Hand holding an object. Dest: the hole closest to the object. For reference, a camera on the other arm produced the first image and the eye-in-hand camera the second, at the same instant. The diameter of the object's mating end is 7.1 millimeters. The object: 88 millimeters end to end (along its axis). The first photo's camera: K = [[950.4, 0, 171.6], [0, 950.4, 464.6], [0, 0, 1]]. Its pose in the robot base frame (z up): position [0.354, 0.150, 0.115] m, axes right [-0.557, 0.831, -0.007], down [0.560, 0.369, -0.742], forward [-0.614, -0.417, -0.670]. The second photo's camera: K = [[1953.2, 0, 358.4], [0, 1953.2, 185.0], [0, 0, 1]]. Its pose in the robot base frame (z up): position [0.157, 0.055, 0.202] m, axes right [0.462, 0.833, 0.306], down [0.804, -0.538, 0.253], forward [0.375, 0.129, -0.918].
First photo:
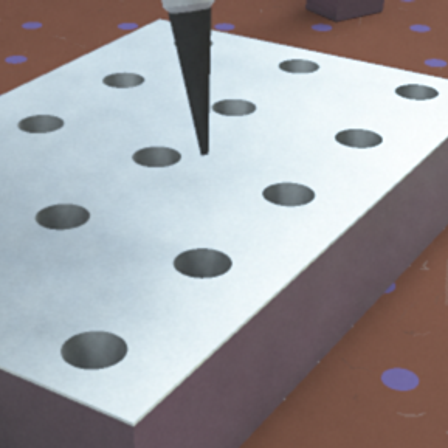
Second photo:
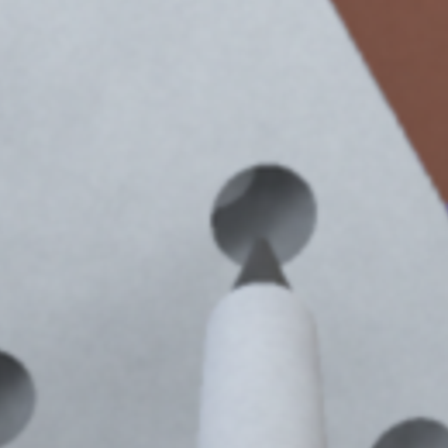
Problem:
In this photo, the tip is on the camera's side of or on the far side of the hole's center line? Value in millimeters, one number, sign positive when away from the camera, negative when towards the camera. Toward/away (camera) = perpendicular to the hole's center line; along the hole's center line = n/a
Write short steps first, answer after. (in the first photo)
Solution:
The first photo: tip at (204, 154), hole at (202, 263)
The second photo: tip at (261, 245), hole at (264, 217)
Let g be the gap along the axis, d the offset away from the first photo's camera, and s the offset to the right in the first photo
s ≈ 0.0 mm
In the first photo it looks 18.2 mm out along the axis: 0.87 g + 0.5 d = 18.2
In the second photo it looks 1.6 mm out along the axis: 0.37 g - 0.87 d - 0.31 s = 1.6
Solving: g = 17.7 mm, d = 5.7 mm
Final answer: 5.7
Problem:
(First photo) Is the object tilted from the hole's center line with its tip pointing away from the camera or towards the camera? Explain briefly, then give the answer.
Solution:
If it were straight, the object would be seen about 66° from end-on
It's seen about 79° from end-on
Its tail end leans 79 - 66 = 13° away from the camera, so its tip points towards the camera
Final answer: towards
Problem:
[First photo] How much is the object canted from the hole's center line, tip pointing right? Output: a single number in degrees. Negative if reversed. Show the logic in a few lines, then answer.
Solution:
Tip at (204, 154)
20 mm back along its center line: (191, 27)
If it were straight, that would be at (206, 32)
The difference has a component of 15.6 px left
At about 6.29 px/mm, that's 15.6 / 6.29 = 2.5 mm
Its tail end leans asin(2.5 / 20) = 7° that way, so its tip points right
Final answer: 7
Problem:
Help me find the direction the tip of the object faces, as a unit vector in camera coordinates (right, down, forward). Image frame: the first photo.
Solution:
[0.12, 0.87, 0.48]
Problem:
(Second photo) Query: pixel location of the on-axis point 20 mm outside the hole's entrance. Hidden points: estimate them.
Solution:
(324, 278)
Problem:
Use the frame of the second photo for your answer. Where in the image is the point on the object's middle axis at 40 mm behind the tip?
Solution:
(262, 419)
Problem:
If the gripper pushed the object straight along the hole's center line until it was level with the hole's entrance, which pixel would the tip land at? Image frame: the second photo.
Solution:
(213, 193)
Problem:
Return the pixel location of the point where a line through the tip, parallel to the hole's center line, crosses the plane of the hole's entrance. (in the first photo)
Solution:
(203, 247)
